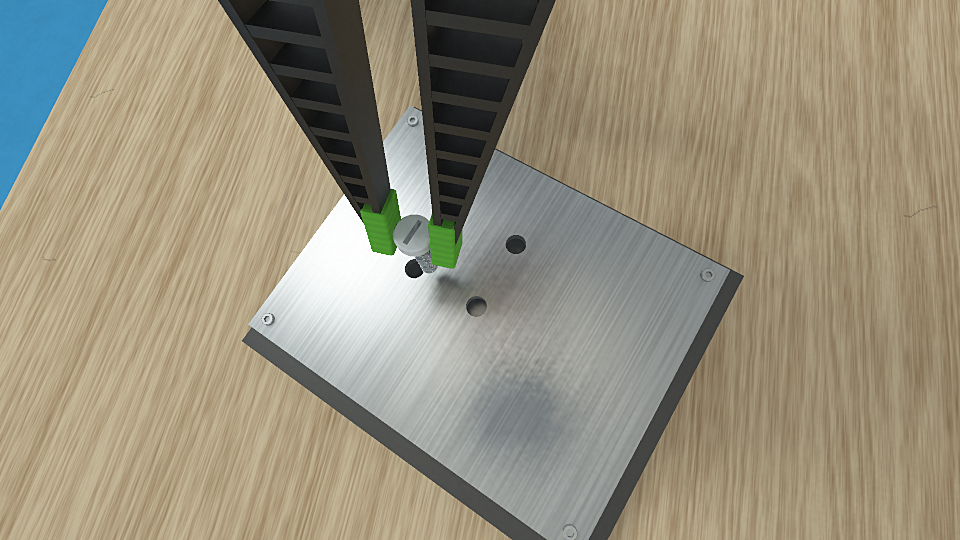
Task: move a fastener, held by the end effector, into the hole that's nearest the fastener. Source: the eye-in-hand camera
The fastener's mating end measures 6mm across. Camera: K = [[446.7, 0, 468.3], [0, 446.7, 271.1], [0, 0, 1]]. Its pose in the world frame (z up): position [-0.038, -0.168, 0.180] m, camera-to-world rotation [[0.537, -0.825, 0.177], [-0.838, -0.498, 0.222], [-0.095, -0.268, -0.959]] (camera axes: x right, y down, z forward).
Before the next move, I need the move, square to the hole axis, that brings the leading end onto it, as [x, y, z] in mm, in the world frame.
[-2.4, 6.8, 0.0]

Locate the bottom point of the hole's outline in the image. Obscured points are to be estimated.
(414, 278)

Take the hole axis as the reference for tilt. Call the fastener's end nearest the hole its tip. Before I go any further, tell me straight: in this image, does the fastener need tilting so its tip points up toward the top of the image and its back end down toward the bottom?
Yes

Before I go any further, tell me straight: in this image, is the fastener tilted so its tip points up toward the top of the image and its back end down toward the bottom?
No

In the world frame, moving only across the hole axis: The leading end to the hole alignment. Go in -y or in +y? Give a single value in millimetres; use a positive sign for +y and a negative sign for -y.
6.8

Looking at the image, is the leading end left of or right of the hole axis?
Right

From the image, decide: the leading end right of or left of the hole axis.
Right

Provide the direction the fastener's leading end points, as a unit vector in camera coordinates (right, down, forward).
[0.08, 0.31, 0.95]

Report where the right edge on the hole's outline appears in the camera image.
(424, 268)

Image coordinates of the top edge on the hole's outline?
(414, 258)

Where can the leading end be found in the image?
(429, 265)

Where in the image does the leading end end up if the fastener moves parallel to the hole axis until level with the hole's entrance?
(433, 272)

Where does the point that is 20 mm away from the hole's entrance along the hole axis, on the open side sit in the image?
(401, 251)

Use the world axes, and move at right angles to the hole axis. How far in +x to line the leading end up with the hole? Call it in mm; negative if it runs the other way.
-2.4

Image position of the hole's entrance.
(414, 268)

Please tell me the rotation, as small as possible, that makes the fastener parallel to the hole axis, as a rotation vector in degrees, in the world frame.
[1, -3, 0]

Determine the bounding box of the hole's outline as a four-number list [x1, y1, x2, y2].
[404, 258, 424, 278]

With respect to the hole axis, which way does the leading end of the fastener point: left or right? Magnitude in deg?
0.8 degrees left

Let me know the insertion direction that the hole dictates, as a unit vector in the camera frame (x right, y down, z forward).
[0.09, 0.27, 0.96]

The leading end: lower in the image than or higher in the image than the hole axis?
Lower

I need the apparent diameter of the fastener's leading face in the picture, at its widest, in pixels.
17

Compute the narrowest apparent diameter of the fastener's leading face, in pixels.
16
